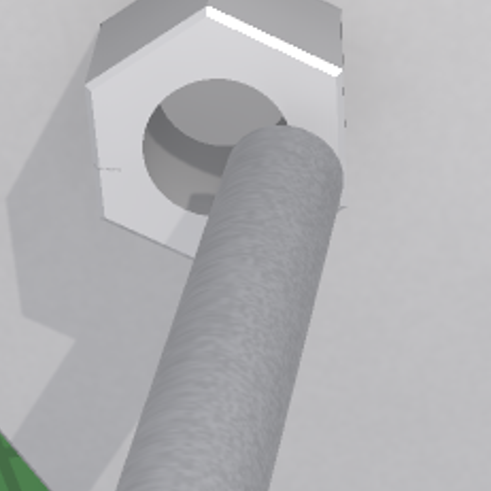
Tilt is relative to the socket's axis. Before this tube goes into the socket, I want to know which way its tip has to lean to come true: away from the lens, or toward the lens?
Away from the lens
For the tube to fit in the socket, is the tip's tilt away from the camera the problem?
No
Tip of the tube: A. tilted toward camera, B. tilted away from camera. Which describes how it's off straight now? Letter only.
A
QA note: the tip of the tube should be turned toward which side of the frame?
Left
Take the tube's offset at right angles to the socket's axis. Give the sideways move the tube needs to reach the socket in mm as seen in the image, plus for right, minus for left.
-4.0 mm
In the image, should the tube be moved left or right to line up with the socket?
Left
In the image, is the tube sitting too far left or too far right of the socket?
Right
